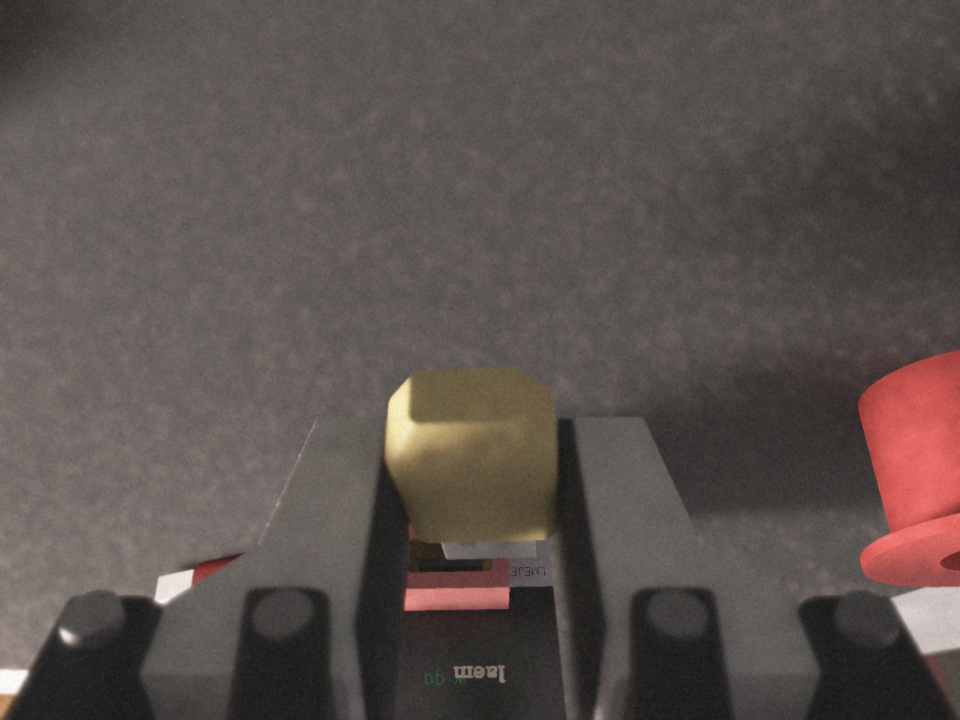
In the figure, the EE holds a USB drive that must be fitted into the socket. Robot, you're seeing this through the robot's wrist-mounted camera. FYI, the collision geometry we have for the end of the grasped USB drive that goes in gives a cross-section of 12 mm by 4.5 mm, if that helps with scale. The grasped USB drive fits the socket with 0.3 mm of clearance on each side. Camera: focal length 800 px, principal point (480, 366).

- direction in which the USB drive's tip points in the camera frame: [0.08, 0.54, 0.84]
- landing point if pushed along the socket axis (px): (492, 569)
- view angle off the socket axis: 16 deg
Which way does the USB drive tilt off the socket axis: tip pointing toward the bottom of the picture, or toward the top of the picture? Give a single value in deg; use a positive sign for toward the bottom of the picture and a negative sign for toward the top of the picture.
5
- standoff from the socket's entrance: 14 mm
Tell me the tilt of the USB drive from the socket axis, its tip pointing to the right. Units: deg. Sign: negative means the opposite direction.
3
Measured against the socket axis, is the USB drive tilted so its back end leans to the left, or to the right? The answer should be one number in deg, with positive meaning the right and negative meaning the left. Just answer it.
-3
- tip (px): (491, 542)
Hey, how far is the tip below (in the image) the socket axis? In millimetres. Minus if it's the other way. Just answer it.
2
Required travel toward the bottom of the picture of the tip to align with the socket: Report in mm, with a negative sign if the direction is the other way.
-2
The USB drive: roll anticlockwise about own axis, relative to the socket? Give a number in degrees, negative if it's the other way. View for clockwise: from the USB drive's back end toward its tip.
-1
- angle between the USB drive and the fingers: 65 deg
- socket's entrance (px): (450, 554)
